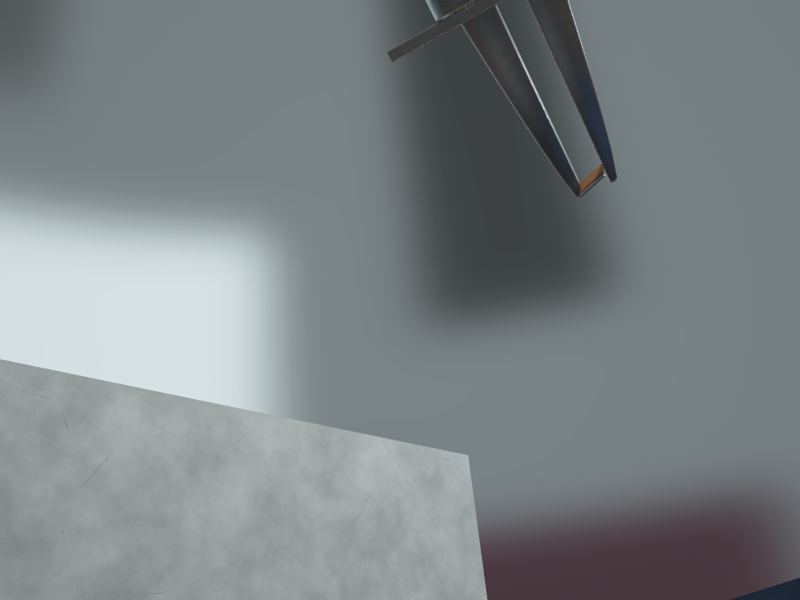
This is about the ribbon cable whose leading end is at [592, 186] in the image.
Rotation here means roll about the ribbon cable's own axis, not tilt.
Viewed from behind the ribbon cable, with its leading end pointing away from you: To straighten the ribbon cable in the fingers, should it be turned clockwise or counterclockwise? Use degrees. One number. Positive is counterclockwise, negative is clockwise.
+17.9
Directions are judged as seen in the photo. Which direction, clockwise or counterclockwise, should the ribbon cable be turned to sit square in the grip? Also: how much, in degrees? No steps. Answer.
Clockwise, 17.9°
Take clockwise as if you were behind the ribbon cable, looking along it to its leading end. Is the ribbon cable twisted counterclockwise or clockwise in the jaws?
Clockwise
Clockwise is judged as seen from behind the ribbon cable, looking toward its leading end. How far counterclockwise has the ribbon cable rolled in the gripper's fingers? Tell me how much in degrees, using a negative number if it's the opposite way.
-17.9
